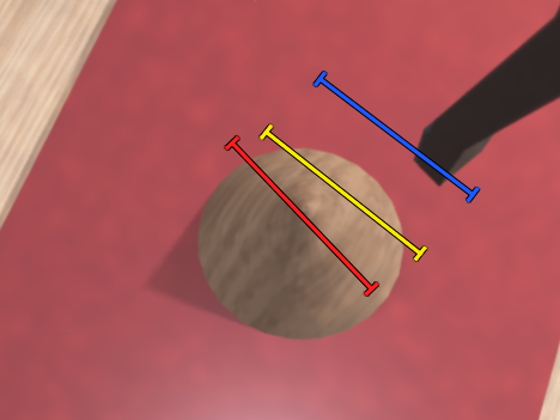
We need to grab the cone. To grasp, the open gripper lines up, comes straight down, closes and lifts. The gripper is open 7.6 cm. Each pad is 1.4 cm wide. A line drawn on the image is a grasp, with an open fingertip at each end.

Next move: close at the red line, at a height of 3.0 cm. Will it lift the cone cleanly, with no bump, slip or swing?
No.
